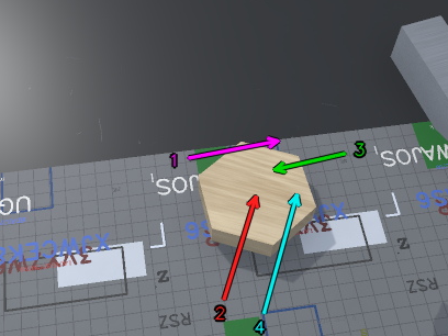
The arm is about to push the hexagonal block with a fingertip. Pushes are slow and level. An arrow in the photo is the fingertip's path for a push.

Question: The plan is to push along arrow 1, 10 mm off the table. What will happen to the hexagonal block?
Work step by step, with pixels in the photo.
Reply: The push goes from [189, 157] to [277, 140].
In the photo, it goes mostly right.
The center of mass is at [255, 197].
The push's line passes above the center of mass.
Pushing right, above the center of mass, turns it clockwise.
Answer: It slides, and turns clockwise by about 20° (seen from above).
